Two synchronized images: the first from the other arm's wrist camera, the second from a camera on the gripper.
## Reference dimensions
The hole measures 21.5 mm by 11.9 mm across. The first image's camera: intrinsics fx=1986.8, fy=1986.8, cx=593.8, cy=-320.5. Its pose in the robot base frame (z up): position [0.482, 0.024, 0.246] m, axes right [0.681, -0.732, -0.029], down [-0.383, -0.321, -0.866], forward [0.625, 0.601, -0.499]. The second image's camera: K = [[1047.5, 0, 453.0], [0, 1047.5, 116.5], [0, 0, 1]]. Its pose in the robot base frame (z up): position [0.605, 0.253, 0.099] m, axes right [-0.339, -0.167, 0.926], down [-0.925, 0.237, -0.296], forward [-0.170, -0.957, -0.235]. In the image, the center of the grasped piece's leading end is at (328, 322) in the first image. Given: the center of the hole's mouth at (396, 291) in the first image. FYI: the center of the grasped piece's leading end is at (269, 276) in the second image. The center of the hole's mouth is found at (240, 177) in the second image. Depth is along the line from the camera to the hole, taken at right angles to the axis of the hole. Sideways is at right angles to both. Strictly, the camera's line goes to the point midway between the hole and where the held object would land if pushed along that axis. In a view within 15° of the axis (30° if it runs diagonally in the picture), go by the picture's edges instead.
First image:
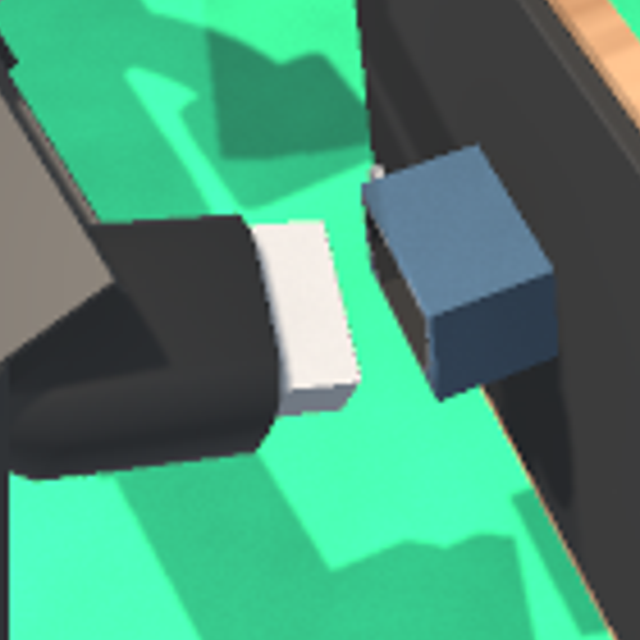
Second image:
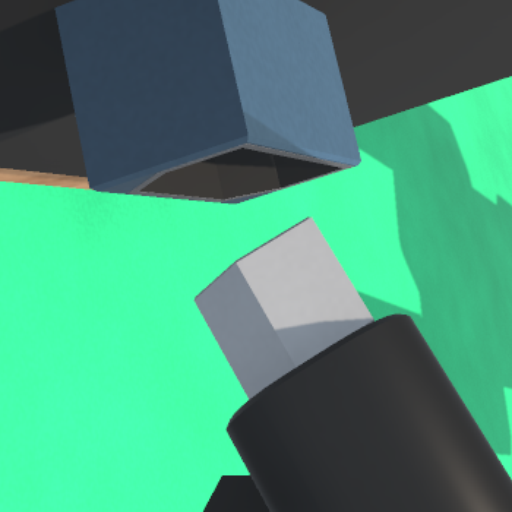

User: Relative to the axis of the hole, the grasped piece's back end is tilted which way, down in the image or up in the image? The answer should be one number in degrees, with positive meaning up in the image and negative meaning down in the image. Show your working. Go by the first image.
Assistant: Tip at (328, 322)
30 mm back along its center line: (84, 346)
If it were straight, that would be at (84, 412)
The difference has a component of 61.4 px up in the image
At about 8.91 px/mm, that's 61.4 / 8.91 = 6.9 mm
Its back end leans asin(6.9 / 30) = 13° that way, so its tip points down in the image
So: 13
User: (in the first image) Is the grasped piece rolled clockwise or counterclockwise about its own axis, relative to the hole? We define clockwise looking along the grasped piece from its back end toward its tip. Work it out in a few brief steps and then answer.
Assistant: Across its tip, its midline runs from (310, 244) to (347, 405)
Matched to the hole, that would run from (302, 263) to (356, 385)
So it's rolled about 20° clockwise
So: Clockwise
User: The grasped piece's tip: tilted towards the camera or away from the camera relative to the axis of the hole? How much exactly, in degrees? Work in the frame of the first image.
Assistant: Away, 14°
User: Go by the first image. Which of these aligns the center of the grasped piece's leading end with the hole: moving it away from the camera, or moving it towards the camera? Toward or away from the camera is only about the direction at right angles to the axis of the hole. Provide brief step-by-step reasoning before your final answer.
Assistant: The first image: tip at (328, 322), hole at (396, 291)
The second image: tip at (269, 276), hole at (240, 177)
Let g be the gap along the axis, d the offset away from the first image's camera, and s the offset downward in the first image
s ≈ 0.6 mm
In the first image it looks 9.0 mm out along the axis: 0.98 g + 0.19 d = 9.0
In the second image it looks 0.6 mm across the axis (right is positive): -0.96 d - 0.28 s = 0.6
Solving: g = 9.3 mm, d = -0.8 mm
So: Away
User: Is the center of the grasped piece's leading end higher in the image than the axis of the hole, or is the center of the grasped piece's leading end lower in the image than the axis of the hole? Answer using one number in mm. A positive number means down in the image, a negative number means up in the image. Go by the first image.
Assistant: 0.6
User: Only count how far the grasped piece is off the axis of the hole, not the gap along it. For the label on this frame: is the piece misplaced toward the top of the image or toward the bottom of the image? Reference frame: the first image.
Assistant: Bottom
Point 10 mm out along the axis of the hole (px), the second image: (264, 285)
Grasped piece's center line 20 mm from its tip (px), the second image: (384, 474)
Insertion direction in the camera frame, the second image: [-0.25, -0.95, 0.20]
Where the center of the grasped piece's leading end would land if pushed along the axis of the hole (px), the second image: (247, 177)
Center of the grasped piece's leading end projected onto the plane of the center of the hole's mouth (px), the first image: (399, 296)
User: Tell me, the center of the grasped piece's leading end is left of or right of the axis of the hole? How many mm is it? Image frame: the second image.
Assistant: Right, 0.6 mm
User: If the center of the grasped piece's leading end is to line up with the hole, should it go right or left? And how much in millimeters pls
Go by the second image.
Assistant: Left, 0.6 mm
